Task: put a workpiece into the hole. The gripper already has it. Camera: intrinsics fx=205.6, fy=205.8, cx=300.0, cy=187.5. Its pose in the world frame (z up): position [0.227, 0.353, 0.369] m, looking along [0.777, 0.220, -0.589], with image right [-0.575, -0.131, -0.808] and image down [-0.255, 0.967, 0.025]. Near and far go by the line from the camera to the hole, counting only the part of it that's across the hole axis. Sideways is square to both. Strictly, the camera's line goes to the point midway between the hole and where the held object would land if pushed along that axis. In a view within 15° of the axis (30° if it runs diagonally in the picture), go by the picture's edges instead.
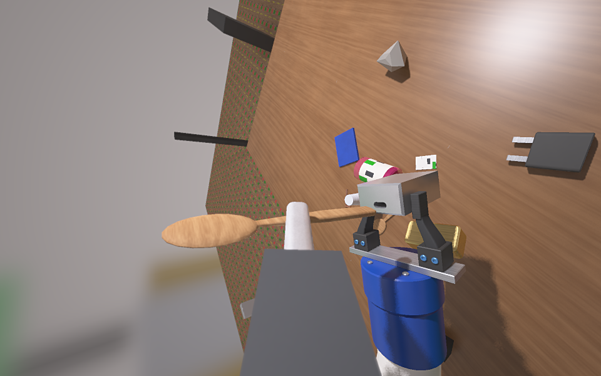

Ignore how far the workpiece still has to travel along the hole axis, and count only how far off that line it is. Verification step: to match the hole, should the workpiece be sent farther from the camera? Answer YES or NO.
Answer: YES
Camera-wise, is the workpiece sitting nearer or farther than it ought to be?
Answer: nearer
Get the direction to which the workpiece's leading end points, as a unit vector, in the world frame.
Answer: [-0.08, -0.02, -1.00]
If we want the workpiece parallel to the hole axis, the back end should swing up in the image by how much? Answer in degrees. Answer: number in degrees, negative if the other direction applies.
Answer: -10
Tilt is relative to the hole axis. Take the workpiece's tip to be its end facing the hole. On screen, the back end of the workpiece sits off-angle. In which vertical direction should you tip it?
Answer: Down
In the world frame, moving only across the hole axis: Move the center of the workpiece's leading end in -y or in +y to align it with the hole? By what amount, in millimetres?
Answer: 3.8 mm +y
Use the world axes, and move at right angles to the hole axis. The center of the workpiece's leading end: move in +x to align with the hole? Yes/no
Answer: Yes
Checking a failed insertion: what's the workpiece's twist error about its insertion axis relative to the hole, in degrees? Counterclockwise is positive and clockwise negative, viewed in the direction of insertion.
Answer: -21°
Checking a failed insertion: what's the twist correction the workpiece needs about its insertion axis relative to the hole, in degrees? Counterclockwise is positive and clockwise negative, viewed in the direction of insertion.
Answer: 21°
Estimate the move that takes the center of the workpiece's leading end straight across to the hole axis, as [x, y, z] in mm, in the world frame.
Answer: [7.8, 3.8, -0.3]
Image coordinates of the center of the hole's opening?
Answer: (379, 205)
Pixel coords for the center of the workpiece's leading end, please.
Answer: (372, 210)
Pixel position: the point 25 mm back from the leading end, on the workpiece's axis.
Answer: (348, 213)
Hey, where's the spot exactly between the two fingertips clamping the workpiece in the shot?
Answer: (297, 217)
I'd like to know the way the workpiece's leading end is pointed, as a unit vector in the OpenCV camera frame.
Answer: [0.85, -0.02, 0.52]
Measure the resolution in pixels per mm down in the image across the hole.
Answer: 1.2
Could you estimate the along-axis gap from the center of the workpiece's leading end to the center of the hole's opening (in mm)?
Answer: 22.3
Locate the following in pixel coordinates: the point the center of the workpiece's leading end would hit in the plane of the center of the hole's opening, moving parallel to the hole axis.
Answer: (389, 203)
